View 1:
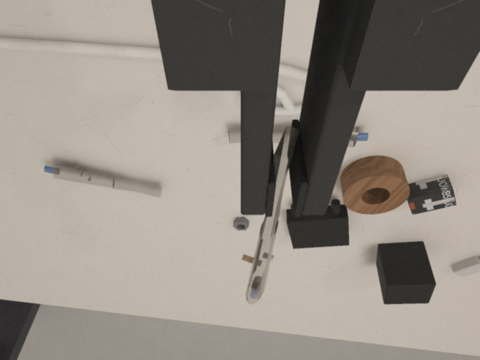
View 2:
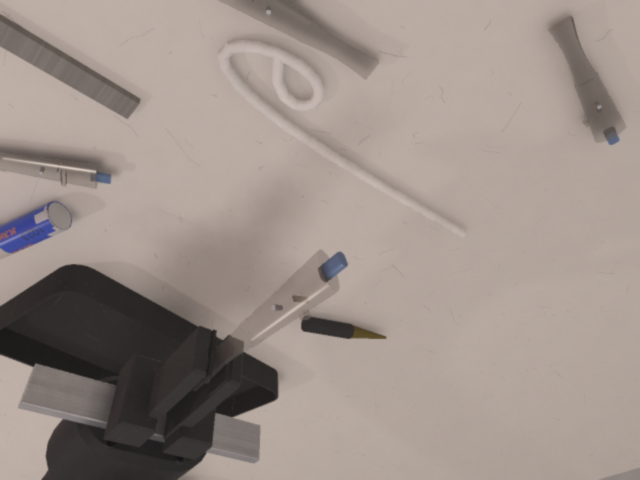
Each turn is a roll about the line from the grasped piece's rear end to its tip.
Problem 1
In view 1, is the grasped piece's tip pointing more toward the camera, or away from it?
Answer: Away
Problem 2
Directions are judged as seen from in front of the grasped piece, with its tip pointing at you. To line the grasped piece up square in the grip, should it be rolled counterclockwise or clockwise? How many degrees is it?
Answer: Clockwise, 21°
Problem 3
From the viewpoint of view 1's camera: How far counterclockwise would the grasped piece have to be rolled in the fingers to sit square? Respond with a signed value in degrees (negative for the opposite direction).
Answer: 21
